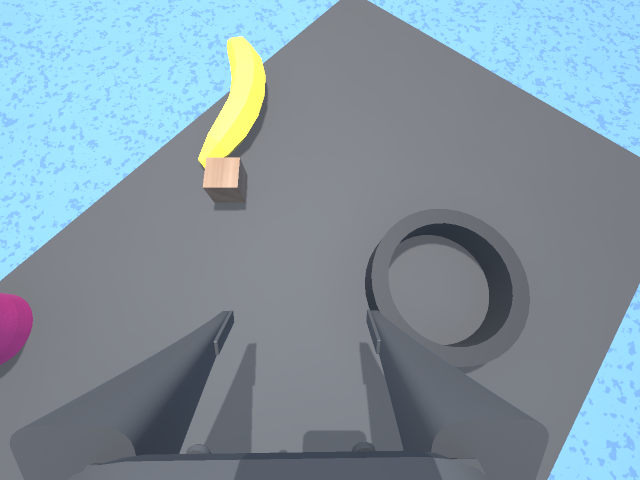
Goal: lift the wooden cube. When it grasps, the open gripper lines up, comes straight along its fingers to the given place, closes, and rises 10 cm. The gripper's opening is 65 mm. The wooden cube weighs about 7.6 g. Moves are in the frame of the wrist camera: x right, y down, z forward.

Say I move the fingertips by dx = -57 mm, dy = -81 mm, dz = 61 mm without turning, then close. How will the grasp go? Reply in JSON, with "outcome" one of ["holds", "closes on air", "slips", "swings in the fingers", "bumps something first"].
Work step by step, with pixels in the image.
Open fingertips: (180, 177) and (272, 177)
Their height above the table: 16 mm
Way in: clear.
The fingers overlap it by 11 mm from their tips.
Width at the pads: 22 mm
Once gripped, the pads press on it head-on.
Weight: about 7.6 g
Center of mass: (226, 180)
The pads can hold that.
Answer: {"outcome": "holds"}

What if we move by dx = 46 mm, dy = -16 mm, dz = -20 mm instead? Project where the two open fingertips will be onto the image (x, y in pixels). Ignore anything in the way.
(330, 290) and (484, 289)

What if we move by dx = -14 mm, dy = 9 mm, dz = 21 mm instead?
(221, 322) and (336, 322)

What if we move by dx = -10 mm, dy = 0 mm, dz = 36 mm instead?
(235, 300) and (340, 299)

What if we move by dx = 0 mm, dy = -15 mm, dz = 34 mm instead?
(251, 276) and (357, 276)

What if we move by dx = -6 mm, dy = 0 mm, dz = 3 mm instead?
(223, 314) and (352, 313)

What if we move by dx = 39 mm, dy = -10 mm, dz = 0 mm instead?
(313, 295) and (445, 295)
